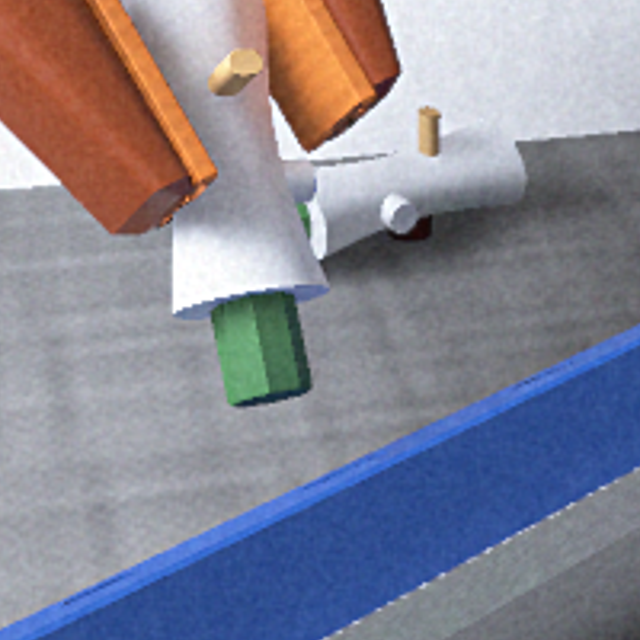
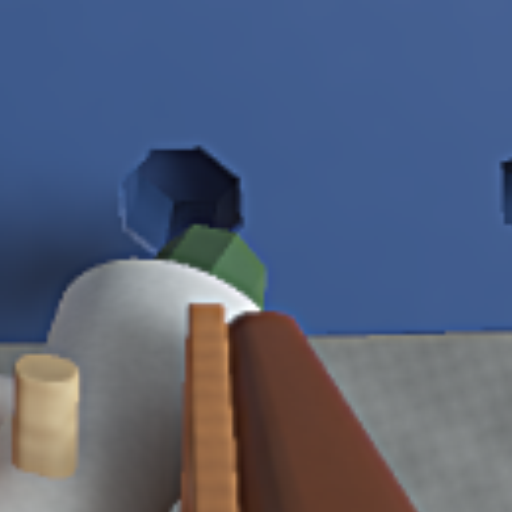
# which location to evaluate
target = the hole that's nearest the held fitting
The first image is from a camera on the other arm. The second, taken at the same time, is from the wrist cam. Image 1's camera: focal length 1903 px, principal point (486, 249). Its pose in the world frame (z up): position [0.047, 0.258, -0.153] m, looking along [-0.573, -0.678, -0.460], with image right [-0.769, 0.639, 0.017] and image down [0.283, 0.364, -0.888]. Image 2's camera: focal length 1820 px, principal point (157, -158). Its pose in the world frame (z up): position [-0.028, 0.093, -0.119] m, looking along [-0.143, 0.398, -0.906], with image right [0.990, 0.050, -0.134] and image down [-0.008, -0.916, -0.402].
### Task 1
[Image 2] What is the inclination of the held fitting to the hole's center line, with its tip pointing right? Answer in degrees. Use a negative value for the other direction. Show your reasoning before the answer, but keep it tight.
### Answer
Tip at (214, 275)
20 mm back along its center line: (118, 419)
If it were straight, that would be at (191, 424)
The difference has a component of 73.6 px left
At about 15.53 px/mm, that's 73.6 / 15.53 = 4.7 mm
Its back end leans asin(4.7 / 20) = 14° that way, so its tip points right
So: 14

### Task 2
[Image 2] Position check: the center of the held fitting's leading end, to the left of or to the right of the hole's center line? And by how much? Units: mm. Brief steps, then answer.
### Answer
Tip at (214, 275), hole at (180, 204)
Gap along the axis ≈ 9.7 mm
Pushed straight in, it lands at (223, 216)
Its miss has a component of 44.0 px right
Scale that way ≈ 12.53 px/mm
Offset = 44.0 / 12.53 = 3.5 mm
So: 3.5 mm right

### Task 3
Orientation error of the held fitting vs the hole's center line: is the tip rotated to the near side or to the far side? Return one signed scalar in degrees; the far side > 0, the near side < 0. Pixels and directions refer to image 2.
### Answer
-3
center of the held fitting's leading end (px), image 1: (271, 398)
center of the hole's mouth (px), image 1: (341, 471)
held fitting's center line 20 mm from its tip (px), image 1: (233, 210)
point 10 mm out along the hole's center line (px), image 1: (301, 382)
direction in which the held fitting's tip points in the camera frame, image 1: [0.21, 0.96, -0.18]
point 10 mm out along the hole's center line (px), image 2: (168, 263)
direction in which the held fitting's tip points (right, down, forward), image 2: [0.34, -0.25, 0.91]
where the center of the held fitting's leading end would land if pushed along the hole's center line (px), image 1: (310, 486)
